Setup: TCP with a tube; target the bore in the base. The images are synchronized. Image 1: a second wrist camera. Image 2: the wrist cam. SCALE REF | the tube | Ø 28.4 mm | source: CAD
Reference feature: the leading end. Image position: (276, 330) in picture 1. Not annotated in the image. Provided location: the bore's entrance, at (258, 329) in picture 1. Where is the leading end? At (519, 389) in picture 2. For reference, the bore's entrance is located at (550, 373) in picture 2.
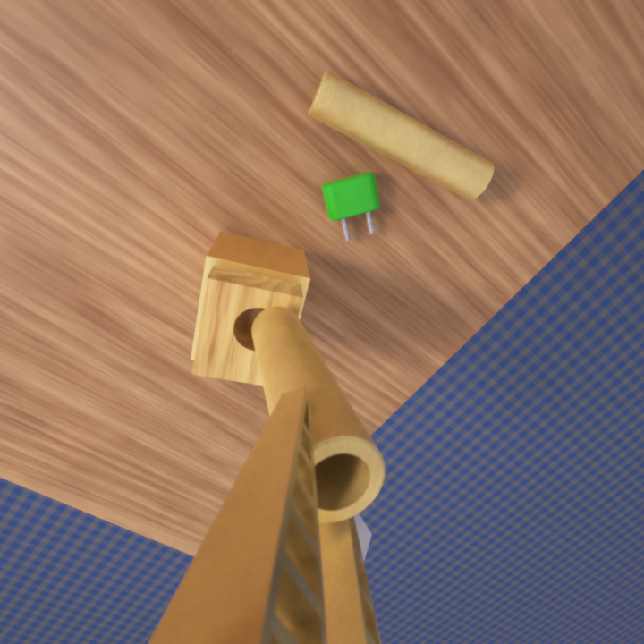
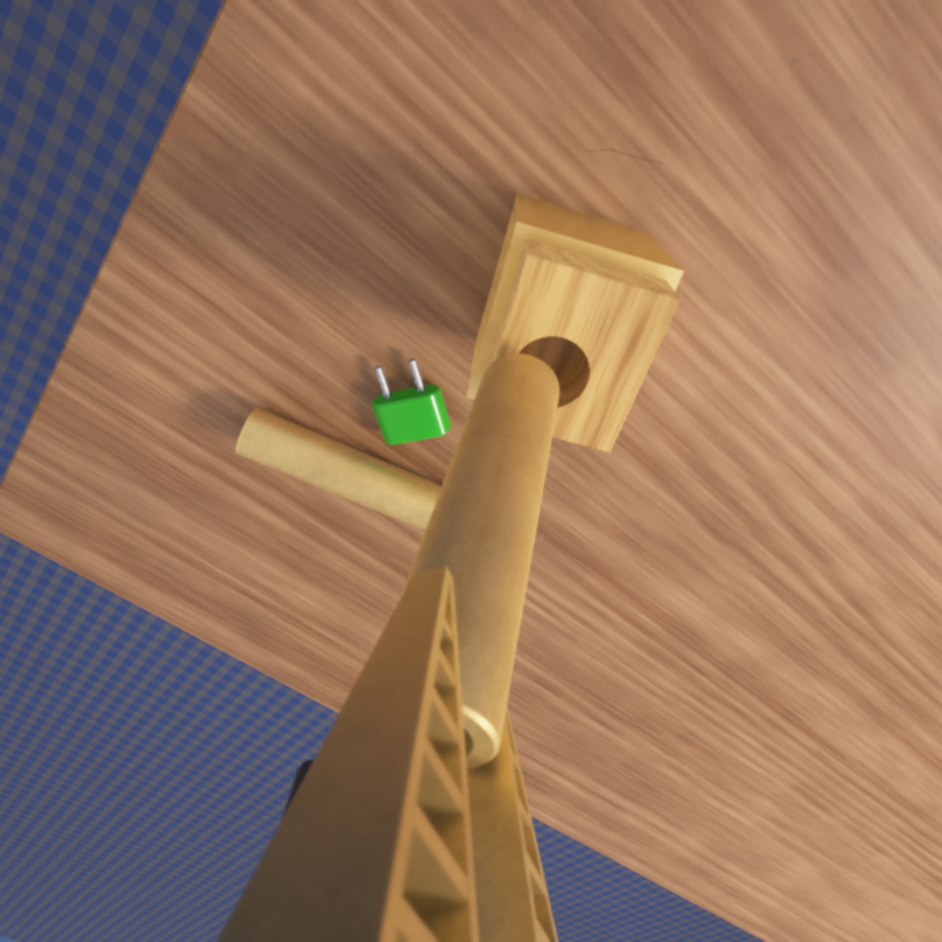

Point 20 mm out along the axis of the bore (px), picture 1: (256, 345)
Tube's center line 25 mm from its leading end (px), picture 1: (283, 345)
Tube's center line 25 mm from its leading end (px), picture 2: (509, 428)
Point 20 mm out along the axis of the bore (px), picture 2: (553, 397)
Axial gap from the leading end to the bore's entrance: 7.8 mm
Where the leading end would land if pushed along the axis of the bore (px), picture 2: (519, 380)
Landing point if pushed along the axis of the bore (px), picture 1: (276, 324)
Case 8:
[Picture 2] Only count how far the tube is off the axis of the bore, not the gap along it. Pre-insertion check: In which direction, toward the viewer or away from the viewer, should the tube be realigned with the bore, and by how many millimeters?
Toward the viewer, 1.8 mm
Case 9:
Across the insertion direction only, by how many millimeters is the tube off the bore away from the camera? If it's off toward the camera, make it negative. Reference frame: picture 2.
+1.8 mm
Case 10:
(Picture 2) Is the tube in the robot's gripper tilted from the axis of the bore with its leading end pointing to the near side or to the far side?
Near side
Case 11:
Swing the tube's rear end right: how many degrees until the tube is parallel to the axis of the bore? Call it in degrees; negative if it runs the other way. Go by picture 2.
8
